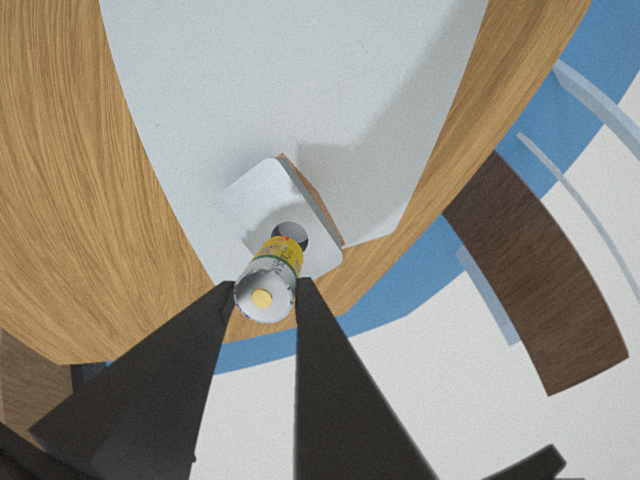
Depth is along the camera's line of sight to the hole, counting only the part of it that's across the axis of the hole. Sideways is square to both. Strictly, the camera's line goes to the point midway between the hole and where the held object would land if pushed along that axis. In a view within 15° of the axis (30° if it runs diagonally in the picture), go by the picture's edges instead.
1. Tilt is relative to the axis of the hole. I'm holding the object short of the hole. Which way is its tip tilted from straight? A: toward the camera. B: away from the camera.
B
